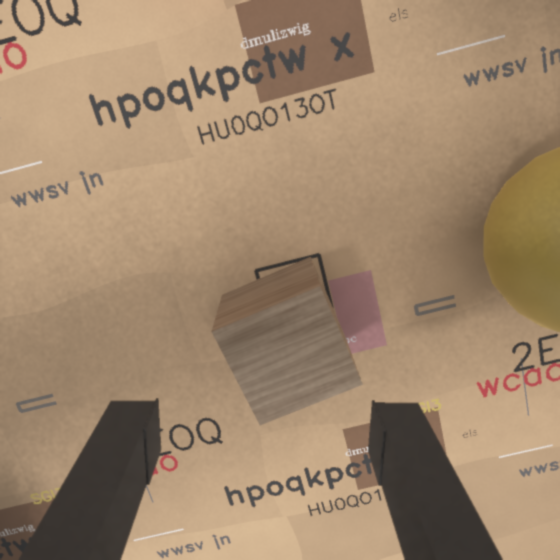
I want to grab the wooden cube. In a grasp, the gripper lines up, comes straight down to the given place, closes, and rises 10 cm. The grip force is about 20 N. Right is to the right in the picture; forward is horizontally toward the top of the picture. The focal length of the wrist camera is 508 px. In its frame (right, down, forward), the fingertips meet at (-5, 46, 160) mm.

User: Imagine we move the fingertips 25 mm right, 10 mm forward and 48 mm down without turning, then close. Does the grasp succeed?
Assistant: No

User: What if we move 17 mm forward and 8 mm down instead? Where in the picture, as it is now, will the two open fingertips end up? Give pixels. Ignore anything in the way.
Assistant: (161, 362) and (367, 364)

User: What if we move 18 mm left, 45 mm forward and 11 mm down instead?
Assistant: (97, 275) and (311, 278)

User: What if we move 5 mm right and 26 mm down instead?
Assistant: (188, 383) and (370, 384)

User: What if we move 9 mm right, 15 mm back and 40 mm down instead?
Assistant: (205, 400) and (371, 401)

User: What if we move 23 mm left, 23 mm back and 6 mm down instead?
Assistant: (99, 474) and (295, 474)

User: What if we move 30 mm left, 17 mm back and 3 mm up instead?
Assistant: (67, 477) and (275, 477)

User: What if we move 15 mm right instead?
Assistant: (207, 423) and (415, 424)

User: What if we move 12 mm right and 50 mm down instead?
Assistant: (214, 355) and (376, 357)
